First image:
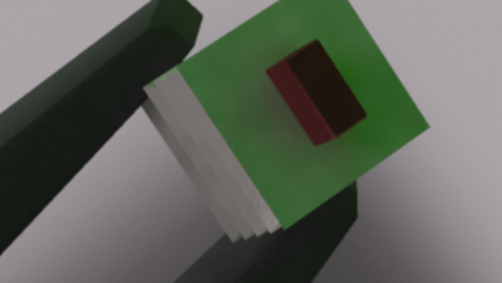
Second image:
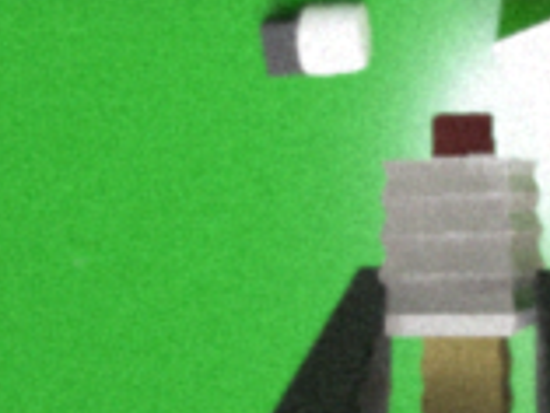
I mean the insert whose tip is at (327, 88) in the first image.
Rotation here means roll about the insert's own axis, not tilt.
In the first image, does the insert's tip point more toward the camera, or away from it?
toward

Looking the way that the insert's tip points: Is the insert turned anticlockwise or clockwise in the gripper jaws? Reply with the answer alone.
anticlockwise

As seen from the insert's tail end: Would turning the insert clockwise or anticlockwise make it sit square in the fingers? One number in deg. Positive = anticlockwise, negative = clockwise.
-16

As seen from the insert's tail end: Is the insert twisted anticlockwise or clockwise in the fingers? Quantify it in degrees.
anticlockwise, 16°

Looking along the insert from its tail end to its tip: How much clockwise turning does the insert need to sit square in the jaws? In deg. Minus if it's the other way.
16
